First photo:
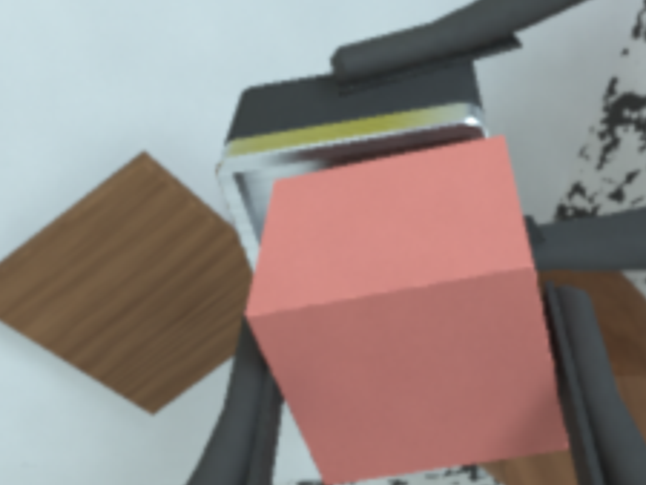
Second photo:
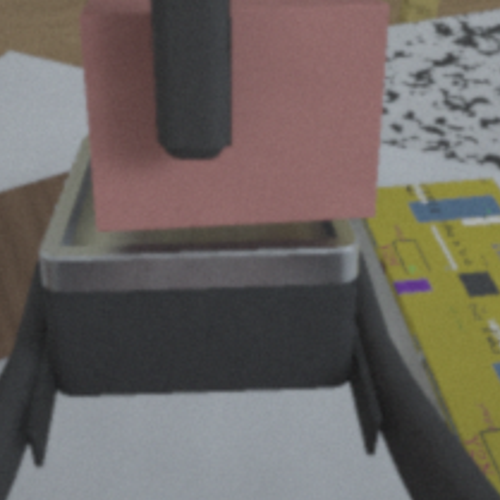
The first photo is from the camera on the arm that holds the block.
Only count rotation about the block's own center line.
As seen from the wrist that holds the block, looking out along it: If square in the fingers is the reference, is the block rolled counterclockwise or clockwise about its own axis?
counterclockwise
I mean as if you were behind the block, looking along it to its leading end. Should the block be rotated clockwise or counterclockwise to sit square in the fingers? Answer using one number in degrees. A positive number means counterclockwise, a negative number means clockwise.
-11
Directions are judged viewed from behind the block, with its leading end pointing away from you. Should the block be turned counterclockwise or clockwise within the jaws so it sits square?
clockwise
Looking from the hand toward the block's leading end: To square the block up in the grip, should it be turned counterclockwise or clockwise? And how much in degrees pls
11 deg clockwise
